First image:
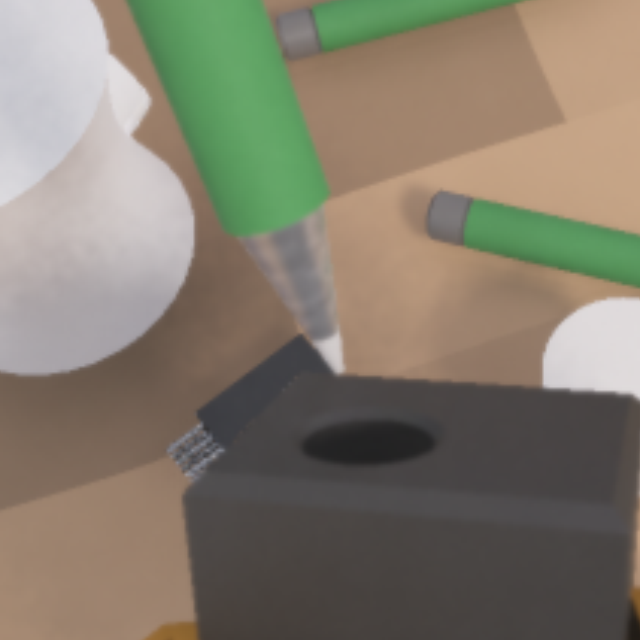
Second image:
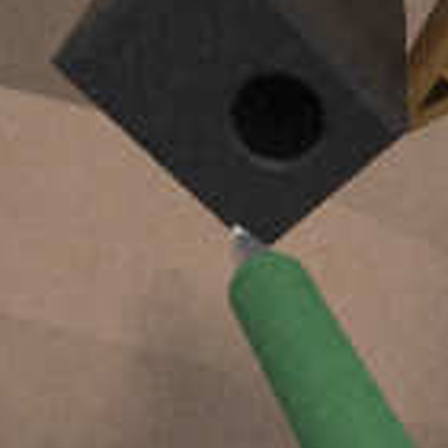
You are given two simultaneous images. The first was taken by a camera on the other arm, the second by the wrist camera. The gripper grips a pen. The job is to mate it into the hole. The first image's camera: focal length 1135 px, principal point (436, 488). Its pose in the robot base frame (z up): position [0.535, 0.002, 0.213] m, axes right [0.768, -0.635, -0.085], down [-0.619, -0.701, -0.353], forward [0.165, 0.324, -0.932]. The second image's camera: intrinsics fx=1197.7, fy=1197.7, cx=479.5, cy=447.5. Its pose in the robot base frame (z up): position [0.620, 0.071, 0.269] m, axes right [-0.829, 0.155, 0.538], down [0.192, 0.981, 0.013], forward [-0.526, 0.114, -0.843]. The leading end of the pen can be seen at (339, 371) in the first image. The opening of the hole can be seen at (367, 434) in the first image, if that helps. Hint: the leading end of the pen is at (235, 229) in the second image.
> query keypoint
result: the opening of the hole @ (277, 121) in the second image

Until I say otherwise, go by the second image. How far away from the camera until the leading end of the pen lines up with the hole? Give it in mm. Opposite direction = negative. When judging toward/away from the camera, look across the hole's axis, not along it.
-16.7

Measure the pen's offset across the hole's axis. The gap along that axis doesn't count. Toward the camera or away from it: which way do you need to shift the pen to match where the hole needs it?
Toward

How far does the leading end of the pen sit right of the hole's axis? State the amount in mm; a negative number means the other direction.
-2.3

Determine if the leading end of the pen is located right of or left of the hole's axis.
left

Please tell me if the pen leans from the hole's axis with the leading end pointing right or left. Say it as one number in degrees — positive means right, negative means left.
-19

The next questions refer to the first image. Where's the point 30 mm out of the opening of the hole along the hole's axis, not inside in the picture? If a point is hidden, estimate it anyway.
(355, 79)

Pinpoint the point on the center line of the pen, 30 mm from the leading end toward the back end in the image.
(228, 85)

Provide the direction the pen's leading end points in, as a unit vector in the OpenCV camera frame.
[0.27, 0.77, 0.58]

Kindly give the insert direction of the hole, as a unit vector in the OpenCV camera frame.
[0.01, 0.91, 0.42]

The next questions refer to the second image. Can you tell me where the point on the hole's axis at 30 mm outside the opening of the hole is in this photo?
(257, 222)

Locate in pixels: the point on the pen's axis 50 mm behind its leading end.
(344, 425)

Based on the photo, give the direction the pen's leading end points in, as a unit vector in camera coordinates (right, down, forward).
[-0.39, -0.56, 0.73]

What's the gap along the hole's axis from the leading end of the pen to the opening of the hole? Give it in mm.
0.3 mm

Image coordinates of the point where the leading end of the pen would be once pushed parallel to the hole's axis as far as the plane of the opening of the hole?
(236, 228)

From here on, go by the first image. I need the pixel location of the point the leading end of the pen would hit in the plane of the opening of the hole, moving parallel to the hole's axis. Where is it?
(339, 374)

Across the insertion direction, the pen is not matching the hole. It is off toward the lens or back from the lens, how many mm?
Back from the lens, 16.7 mm.

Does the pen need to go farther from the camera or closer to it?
Closer to the camera, by 16.7 mm.
